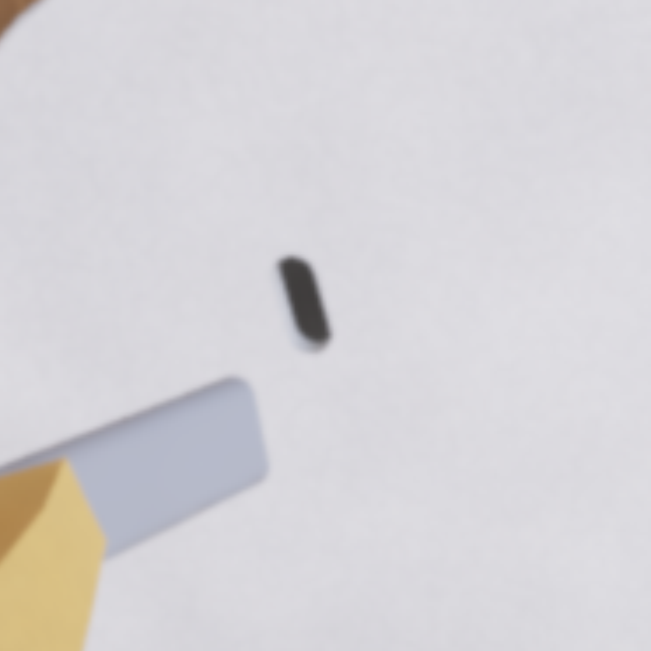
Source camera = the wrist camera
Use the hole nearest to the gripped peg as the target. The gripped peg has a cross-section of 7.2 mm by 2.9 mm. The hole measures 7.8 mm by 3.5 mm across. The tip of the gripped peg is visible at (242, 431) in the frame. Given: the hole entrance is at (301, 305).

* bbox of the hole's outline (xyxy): [270, 255, 331, 354]
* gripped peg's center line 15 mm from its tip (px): (124, 483)
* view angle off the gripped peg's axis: 30 deg
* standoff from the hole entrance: 26.6 mm
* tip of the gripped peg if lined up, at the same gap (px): (219, 434)
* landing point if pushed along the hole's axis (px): (321, 302)
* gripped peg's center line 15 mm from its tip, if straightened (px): (184, 524)
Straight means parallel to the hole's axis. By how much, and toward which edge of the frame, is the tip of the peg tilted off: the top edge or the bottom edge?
9° toward the bottom edge
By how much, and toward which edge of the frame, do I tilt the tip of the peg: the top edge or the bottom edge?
9° toward the top edge
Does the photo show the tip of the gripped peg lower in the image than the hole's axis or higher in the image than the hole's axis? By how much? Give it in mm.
higher, 0.3 mm
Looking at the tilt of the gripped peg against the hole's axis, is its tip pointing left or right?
right
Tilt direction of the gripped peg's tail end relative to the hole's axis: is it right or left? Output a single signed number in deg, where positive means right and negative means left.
-13
